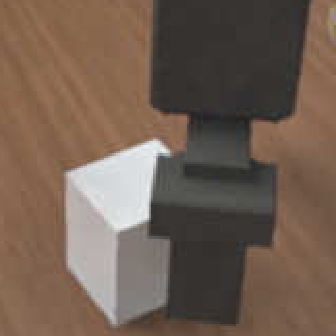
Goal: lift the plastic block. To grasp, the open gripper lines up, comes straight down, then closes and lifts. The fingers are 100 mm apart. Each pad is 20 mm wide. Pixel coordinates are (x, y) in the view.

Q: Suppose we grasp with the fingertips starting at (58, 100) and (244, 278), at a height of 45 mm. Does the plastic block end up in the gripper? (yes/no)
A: no
